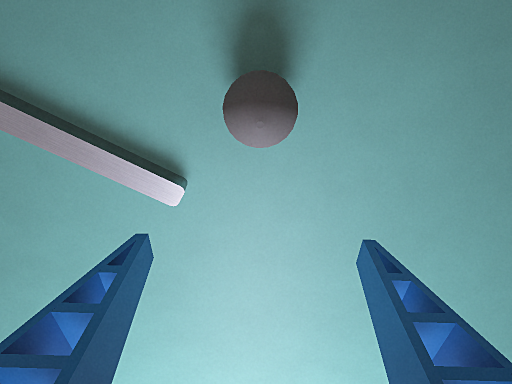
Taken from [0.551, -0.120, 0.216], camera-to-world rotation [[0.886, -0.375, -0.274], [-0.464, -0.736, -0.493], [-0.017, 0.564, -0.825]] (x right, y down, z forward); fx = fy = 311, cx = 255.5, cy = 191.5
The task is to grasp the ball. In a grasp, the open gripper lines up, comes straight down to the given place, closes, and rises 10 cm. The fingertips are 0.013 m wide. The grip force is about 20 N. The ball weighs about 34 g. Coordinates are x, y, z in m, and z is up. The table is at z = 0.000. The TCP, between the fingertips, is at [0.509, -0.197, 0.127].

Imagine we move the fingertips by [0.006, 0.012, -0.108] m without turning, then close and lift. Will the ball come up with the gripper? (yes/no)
yes

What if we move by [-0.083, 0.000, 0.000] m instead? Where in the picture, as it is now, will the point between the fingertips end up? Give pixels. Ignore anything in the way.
[98, 306]

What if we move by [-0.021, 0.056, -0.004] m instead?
[124, 153]

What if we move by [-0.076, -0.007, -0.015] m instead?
[131, 283]

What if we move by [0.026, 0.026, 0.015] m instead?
[290, 199]

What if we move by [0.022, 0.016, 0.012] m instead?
[293, 221]

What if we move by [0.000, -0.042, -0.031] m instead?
[291, 258]

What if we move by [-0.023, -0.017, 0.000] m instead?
[226, 290]
